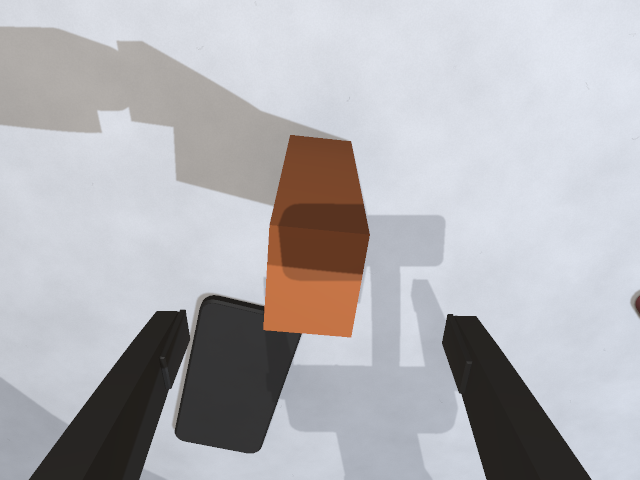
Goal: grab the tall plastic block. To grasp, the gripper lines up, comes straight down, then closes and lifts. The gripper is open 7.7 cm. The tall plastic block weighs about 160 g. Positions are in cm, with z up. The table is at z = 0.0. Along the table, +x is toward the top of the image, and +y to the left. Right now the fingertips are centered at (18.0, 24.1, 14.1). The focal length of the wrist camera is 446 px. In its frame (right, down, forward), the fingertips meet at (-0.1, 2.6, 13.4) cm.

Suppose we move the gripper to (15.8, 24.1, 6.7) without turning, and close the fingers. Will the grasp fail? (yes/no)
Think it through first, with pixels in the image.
Open fingertips: (235, 258) and (399, 261)
Their height above the table: 6.7 cm
Way in: clear.
The fingers overlap it by 4.5 cm from their tips.
Width at the pads: 3.4 cm
Once gripped, the pads press on it head-on.
Weight: about 160 g
Center of mass: (315, 218), 1.8 cm horizontally from the middle of where it's gripped
The pads can hold that.
Answer: no

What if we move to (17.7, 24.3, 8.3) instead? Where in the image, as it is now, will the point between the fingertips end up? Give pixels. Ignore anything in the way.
(313, 242)

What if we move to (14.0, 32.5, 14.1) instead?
(72, 417)
